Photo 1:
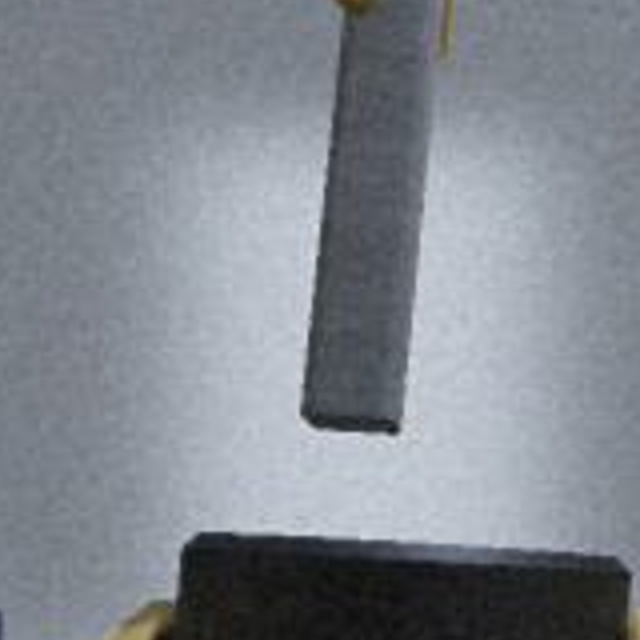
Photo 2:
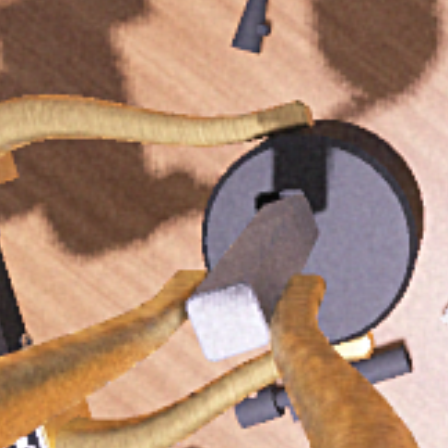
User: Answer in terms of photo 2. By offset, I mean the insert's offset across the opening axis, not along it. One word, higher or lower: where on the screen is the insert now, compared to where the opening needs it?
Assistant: higher

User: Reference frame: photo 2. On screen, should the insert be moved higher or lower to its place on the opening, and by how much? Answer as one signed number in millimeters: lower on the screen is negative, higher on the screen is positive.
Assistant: -1.7 mm

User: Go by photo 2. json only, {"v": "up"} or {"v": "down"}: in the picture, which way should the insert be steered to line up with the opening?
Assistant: {"v": "down"}

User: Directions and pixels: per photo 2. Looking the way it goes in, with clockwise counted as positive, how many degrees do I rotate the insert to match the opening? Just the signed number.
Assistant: +12

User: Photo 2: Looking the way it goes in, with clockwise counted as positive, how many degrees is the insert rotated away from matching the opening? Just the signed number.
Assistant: -12

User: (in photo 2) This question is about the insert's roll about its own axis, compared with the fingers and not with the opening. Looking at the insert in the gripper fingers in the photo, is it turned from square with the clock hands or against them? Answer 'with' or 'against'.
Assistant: against

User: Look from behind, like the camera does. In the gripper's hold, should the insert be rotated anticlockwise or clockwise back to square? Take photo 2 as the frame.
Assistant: It should be rotated clockwise by 21 degrees.

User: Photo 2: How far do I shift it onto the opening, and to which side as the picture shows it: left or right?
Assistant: 4.4 mm to the left

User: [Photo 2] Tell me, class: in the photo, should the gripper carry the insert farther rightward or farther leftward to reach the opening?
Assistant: It should carry it farther leftward.

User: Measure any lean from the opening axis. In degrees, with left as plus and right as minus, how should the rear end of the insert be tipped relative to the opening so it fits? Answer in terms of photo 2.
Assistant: +3°

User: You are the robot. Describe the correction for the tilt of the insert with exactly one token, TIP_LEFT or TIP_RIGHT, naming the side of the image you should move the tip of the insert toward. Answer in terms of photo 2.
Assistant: TIP_RIGHT
